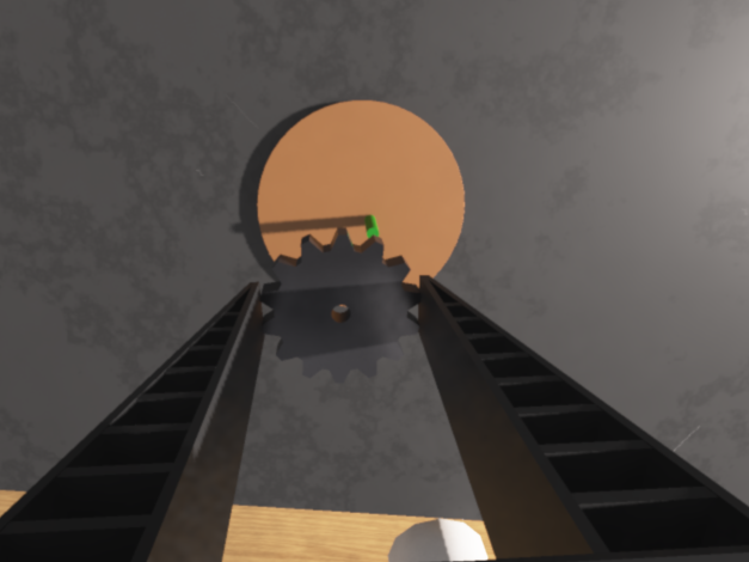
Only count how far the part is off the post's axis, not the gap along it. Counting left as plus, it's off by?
13.0 mm
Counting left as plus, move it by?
-13.0 mm
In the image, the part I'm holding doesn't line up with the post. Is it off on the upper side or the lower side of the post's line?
lower
